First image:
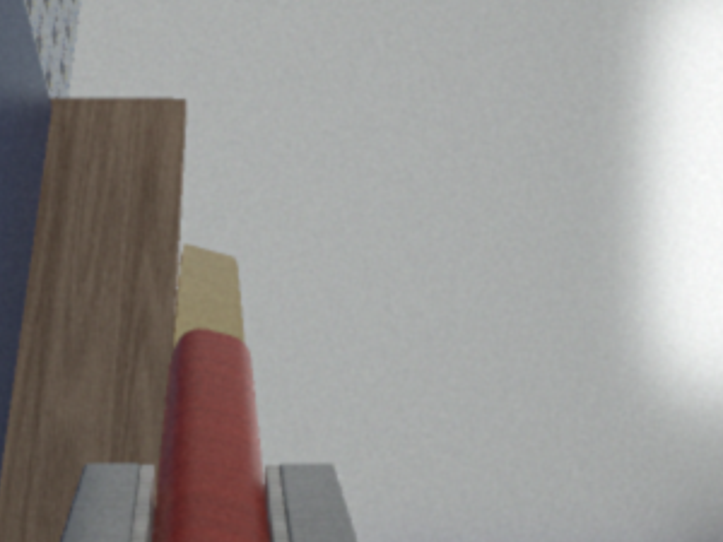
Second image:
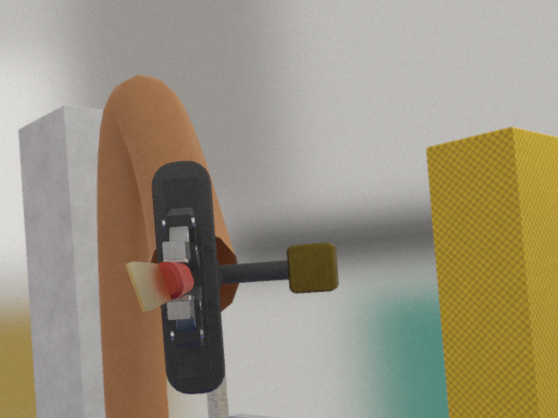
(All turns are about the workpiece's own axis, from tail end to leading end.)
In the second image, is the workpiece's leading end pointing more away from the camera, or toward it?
toward

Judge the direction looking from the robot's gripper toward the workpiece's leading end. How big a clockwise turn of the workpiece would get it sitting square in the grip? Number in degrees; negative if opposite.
-16

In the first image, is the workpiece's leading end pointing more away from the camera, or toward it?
away
